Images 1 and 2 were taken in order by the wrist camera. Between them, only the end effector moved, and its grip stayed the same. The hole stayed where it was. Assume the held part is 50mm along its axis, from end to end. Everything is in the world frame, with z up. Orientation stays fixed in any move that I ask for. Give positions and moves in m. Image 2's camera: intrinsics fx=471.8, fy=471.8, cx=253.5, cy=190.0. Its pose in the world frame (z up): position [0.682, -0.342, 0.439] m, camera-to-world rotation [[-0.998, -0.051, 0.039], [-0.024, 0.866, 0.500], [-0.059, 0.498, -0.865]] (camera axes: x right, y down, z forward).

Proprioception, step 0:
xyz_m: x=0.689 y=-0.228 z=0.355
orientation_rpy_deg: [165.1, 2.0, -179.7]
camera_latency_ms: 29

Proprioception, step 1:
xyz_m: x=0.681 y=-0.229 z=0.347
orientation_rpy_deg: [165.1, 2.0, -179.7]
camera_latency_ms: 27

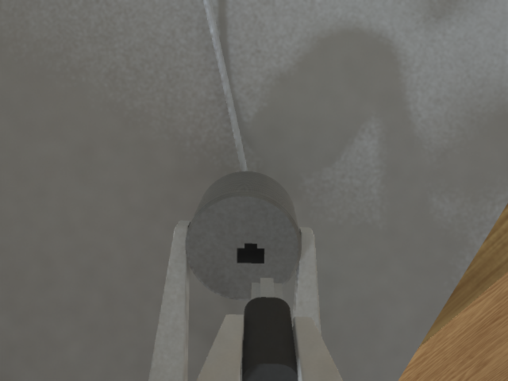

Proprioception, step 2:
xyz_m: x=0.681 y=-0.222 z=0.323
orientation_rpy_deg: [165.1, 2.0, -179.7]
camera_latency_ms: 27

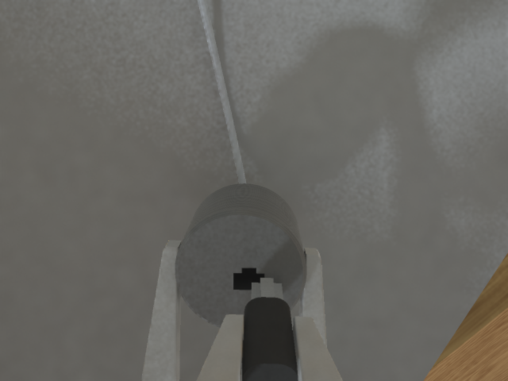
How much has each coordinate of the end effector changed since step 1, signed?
x=0.000 y=0.007 z=-0.024
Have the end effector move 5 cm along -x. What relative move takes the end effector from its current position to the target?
x=-0.050 y=0.000 z=0.000
